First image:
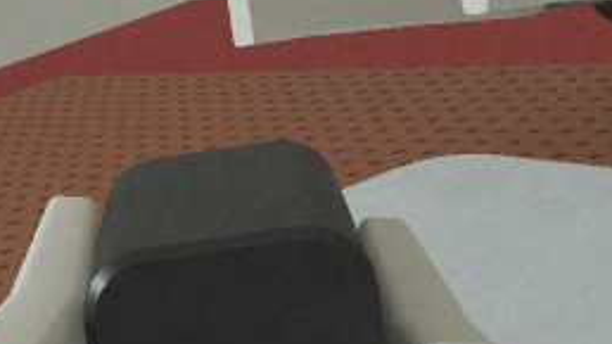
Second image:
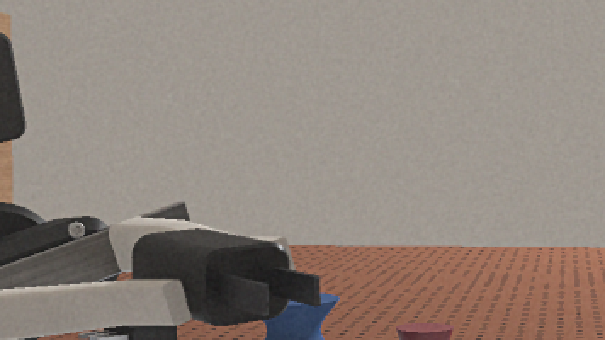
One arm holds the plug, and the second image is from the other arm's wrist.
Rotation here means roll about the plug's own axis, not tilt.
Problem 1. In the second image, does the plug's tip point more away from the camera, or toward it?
Toward
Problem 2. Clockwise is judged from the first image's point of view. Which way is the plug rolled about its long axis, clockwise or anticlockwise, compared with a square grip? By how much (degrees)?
13 deg anticlockwise
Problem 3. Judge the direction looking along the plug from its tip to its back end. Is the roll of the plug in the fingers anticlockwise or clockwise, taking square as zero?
Clockwise
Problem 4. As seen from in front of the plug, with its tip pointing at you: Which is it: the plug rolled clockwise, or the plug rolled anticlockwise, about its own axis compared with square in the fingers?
Clockwise
